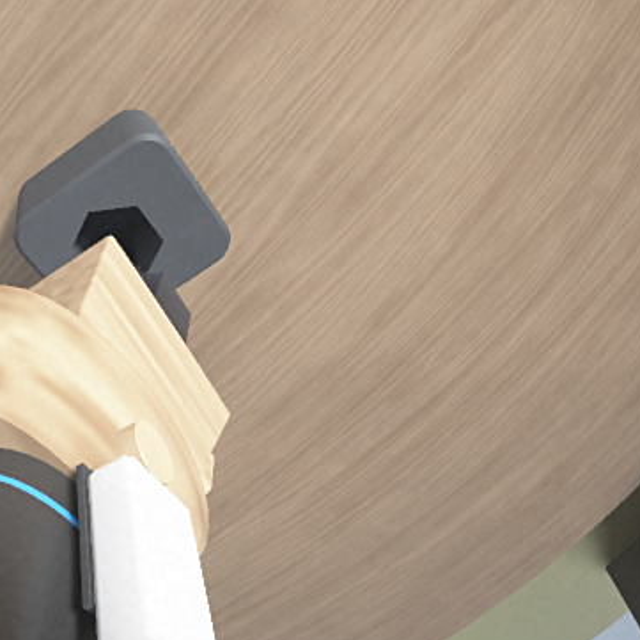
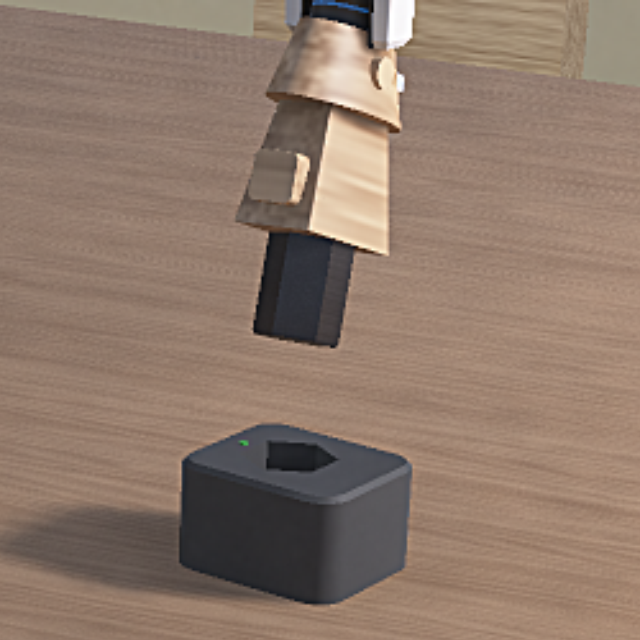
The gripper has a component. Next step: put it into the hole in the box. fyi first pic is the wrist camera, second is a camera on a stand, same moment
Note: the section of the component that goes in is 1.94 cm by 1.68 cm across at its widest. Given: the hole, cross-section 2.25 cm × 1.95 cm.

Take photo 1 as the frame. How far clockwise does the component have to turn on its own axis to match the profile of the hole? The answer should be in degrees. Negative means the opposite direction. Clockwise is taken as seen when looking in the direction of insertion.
0.0
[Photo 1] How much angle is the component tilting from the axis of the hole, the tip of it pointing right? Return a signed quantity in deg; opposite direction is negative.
12.1
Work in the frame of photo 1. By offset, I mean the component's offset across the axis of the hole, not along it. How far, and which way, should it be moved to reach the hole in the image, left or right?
1.9 mm left
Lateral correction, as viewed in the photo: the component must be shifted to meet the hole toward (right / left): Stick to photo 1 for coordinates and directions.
Left
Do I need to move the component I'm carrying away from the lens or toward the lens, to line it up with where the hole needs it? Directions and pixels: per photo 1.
I need to move it toward the lens.
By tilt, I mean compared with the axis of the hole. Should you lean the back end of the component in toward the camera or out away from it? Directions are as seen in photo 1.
away
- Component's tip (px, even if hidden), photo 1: (142, 313)
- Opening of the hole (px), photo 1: (116, 247)
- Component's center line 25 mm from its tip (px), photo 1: (120, 363)
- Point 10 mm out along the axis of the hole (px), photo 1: (121, 267)
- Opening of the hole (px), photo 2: (289, 456)
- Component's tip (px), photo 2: (294, 340)
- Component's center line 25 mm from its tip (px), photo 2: (314, 229)
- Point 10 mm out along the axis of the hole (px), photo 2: (291, 414)
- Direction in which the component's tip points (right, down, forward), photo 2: [-0.17, 0.98, 0.04]
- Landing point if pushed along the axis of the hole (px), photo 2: (288, 459)
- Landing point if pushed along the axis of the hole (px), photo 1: (125, 250)
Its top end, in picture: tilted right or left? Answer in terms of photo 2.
right
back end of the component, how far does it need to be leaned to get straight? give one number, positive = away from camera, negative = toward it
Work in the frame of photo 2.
-19.7°
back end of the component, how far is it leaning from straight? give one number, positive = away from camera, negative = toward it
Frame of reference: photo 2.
+19.7°
